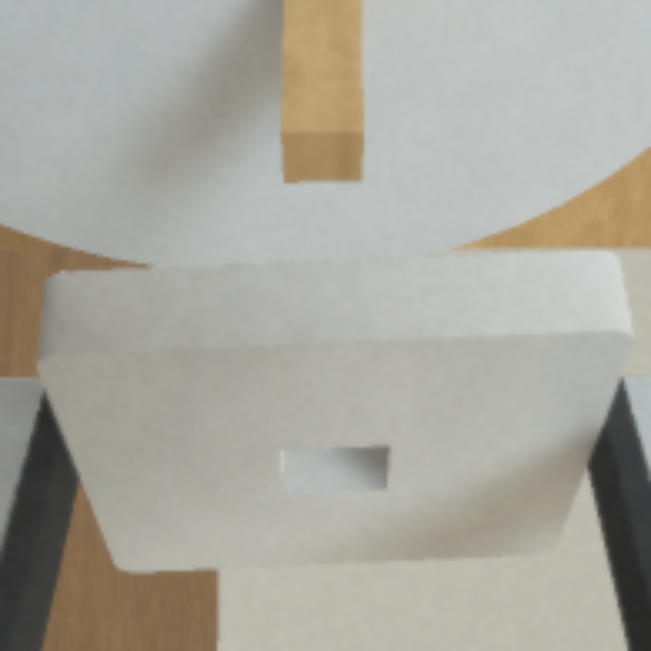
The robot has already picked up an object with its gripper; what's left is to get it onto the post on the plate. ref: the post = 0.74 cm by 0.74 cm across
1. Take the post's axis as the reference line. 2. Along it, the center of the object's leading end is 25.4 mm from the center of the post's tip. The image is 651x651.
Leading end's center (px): [331, 396]
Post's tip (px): [322, 157]
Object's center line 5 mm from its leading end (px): [334, 452]
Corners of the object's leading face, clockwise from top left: [37, 270], [623, 244], [544, 487], [120, 506]
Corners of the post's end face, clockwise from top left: [280, 131], [363, 131], [362, 182], [283, 182]
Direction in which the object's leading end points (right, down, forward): [-0.04, -0.87, 0.49]
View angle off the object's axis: 62°
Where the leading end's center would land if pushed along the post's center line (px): [331, 147]
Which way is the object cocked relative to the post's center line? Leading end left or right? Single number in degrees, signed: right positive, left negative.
-3
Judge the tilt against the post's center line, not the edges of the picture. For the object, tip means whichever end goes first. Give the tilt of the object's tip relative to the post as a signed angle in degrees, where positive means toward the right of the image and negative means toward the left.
-3°
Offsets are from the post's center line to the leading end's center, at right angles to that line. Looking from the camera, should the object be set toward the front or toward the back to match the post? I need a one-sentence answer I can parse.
It should be set toward the back.
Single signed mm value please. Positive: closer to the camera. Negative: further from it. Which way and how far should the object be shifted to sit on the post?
-1.5
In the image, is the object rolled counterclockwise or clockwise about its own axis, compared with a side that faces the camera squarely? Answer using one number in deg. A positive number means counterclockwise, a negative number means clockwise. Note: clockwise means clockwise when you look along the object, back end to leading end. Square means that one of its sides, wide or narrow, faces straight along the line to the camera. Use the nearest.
-1
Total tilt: 3°
